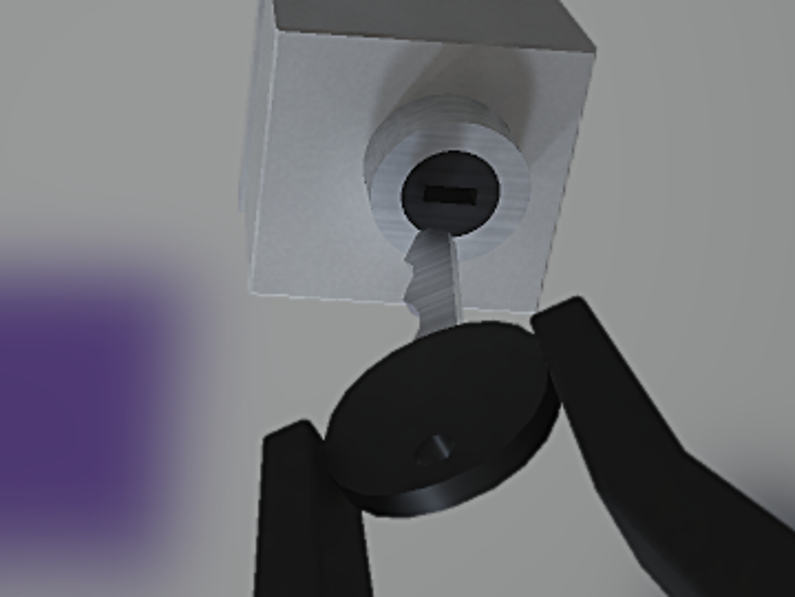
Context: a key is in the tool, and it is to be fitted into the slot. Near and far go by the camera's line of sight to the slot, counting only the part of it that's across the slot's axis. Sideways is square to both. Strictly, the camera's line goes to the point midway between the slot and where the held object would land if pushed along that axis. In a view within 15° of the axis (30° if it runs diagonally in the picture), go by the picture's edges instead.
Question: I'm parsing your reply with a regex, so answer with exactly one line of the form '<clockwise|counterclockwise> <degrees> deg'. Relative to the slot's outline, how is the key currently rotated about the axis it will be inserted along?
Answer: counterclockwise 35 deg

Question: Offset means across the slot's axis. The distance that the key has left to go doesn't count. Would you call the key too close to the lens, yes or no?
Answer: No

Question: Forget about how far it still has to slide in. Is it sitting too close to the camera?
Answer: No

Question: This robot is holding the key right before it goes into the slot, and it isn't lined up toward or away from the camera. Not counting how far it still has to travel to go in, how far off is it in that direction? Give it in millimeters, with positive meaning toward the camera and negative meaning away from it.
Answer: -2.5 mm

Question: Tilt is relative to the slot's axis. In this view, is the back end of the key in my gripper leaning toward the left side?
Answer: Yes

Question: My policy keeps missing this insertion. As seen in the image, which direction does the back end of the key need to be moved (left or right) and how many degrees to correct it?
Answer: Right, 7 degrees

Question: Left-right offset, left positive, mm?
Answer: 4.1 mm

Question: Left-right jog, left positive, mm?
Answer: -4.1 mm

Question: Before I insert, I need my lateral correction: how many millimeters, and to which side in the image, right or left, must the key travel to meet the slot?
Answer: 4.1 mm, right
